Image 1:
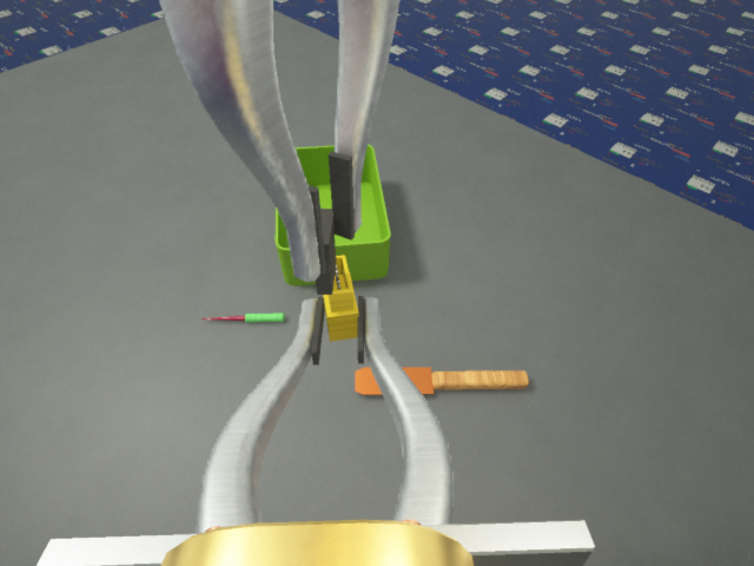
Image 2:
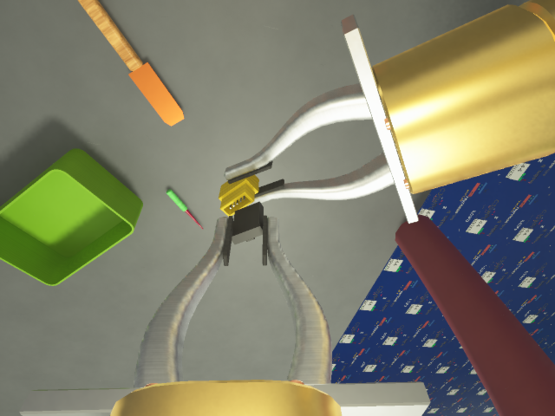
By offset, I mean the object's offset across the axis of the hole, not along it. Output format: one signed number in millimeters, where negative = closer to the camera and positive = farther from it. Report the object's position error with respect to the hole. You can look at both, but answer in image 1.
-6

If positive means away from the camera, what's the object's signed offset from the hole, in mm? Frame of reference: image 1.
-6 mm

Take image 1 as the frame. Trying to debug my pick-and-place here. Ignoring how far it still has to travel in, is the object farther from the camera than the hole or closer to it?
Closer

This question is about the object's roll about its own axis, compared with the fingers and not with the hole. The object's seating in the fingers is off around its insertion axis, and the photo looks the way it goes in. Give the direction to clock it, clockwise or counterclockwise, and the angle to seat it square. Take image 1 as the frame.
clockwise, 26°

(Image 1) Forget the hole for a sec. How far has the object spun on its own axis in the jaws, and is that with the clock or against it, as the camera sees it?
26 degrees against the clock

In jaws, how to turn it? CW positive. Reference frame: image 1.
+26°

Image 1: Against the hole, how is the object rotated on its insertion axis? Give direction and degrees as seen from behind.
Clockwise 12°

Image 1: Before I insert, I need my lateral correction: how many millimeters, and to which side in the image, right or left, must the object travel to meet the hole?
4 mm, right
